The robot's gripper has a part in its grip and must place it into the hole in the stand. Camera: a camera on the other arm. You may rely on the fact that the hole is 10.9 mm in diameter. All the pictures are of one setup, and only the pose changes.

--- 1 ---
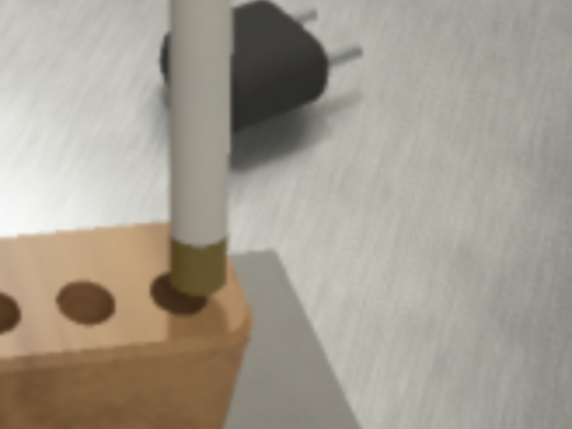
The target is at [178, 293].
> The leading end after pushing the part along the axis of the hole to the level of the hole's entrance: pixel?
[194, 296]

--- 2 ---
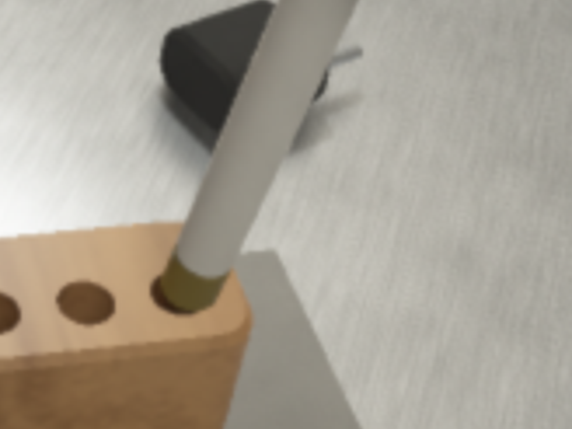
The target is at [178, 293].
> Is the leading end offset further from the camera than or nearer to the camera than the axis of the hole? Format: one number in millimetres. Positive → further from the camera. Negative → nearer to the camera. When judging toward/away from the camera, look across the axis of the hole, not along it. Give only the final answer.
-7.5
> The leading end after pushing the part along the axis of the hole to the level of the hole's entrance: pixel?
[180, 325]

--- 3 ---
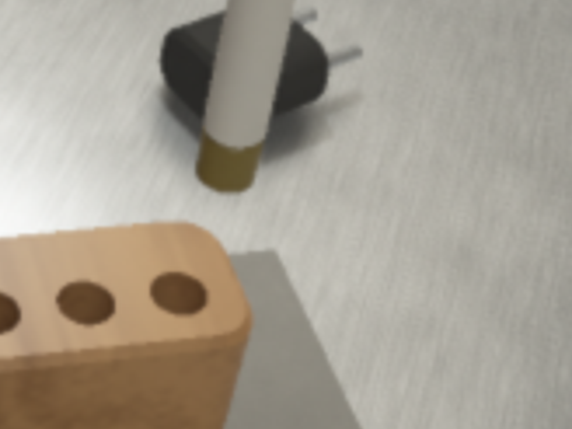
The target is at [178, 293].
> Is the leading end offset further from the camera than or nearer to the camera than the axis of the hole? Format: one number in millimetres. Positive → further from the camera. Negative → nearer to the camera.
2.4
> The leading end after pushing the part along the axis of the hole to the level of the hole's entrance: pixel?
[197, 288]

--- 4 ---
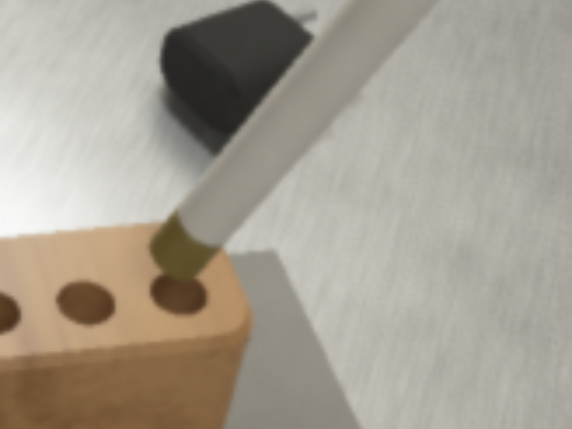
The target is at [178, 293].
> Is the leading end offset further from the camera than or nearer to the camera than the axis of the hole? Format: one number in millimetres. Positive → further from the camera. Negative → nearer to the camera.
-4.8
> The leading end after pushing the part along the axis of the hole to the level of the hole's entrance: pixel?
[161, 308]

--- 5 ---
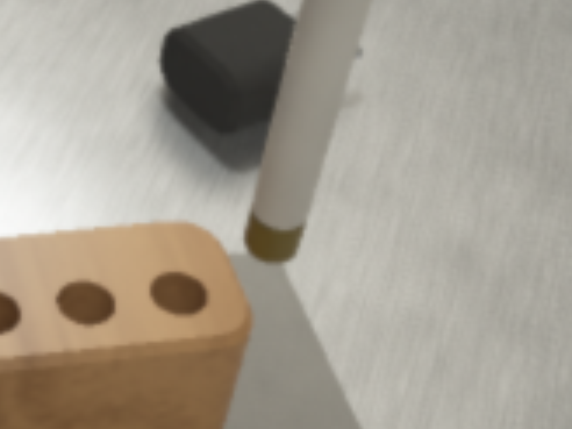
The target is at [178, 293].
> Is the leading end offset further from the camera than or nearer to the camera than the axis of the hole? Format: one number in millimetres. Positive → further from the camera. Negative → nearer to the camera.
15.4
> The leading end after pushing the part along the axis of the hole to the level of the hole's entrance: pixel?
[266, 257]

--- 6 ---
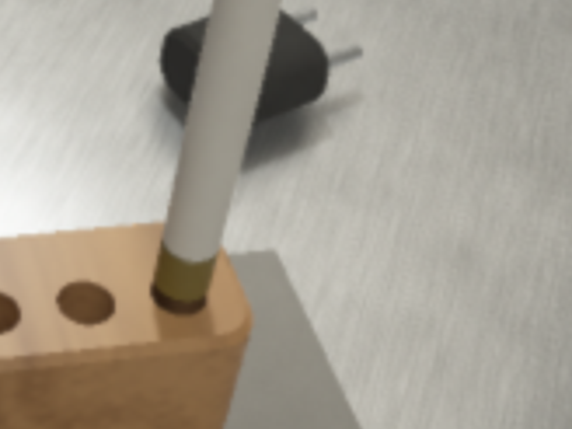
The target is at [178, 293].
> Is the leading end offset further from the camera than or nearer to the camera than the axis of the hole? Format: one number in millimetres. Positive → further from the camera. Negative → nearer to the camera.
0.0
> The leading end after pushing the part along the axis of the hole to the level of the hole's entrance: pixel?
[178, 293]

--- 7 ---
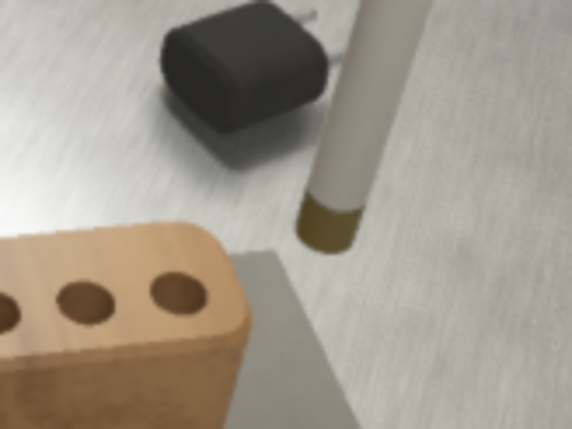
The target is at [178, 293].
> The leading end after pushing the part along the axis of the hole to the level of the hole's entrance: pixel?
[297, 318]
